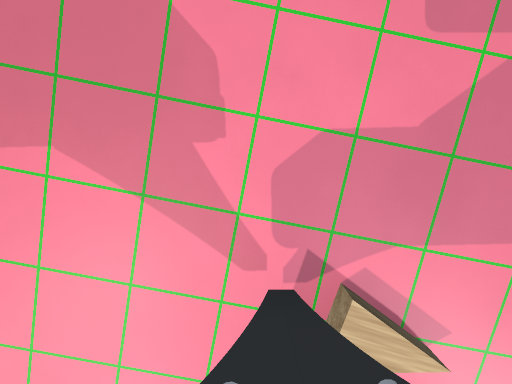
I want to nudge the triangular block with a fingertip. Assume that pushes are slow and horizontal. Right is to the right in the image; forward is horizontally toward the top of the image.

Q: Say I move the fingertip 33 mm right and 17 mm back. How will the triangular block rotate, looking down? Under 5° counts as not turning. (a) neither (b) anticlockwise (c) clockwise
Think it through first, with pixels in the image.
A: The push goes from (280, 296) to (346, 328).
In the image, it goes mostly right.
The center of mass is at (368, 337).
The push's line passes through the center of mass.
Pushing right, through the center of mass, slides it with almost no turn.
Answer: a
